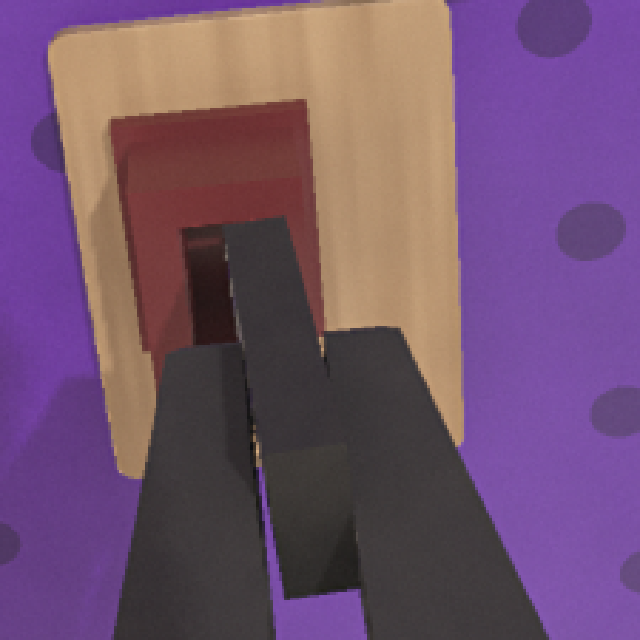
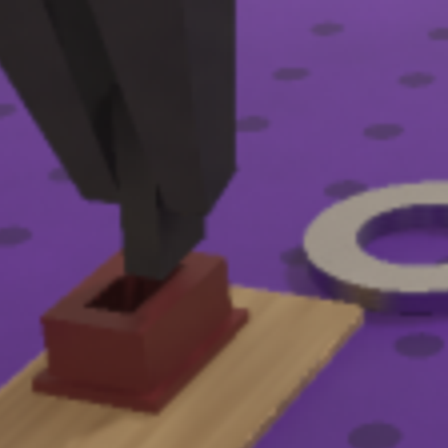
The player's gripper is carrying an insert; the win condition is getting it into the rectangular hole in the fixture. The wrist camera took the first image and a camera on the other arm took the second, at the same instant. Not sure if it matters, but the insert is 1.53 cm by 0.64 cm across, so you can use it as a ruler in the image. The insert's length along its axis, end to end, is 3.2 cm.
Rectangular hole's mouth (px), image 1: (226, 292)
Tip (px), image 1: (262, 282)
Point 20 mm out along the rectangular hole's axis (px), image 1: (236, 426)
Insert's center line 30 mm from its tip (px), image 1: (311, 508)
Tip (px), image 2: (166, 254)
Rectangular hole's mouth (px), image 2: (135, 285)
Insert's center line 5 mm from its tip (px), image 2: (164, 226)
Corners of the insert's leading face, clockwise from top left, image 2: (124, 272), (170, 230), (206, 237), (161, 280)
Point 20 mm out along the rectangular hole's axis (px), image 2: (120, 168)
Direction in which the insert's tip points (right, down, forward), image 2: [-0.02, 0.88, 0.48]
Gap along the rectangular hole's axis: 4.1 mm
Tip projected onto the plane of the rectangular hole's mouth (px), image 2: (169, 277)
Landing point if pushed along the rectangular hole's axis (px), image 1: (259, 259)
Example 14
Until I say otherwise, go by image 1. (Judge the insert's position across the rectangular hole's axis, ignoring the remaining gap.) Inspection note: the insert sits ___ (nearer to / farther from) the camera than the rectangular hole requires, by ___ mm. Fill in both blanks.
Nearer to, 3.8 mm
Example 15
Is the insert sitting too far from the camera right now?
No
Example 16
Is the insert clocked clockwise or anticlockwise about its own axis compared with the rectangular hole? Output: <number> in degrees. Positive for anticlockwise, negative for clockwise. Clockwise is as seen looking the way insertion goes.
1.6
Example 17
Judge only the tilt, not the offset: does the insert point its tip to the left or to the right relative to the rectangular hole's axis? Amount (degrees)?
Left, 3.2 deg
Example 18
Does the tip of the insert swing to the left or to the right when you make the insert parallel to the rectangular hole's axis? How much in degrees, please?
Right, 3.2 deg
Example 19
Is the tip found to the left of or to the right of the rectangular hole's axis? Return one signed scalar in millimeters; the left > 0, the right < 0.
-3.8
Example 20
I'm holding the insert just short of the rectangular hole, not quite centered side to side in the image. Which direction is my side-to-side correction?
Leftward.
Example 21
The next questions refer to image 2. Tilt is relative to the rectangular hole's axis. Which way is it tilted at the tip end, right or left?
left
